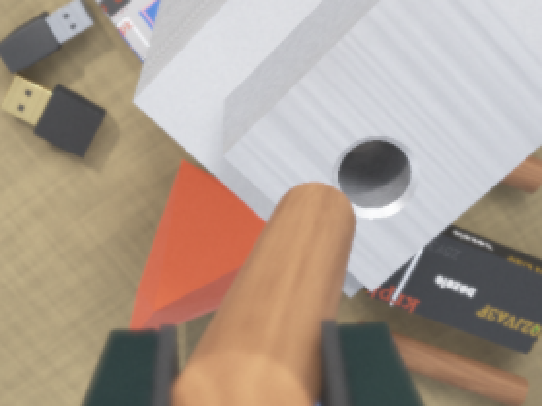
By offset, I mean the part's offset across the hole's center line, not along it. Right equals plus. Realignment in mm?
11 mm

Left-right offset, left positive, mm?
11 mm

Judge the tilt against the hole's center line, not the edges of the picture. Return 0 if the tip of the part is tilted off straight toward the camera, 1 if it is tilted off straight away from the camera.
1

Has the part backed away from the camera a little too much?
No

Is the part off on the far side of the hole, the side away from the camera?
No

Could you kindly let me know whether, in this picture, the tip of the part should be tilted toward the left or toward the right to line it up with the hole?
The tip should be tilted toward the left.

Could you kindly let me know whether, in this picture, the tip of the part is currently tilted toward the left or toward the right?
The tip is tilted toward the right.
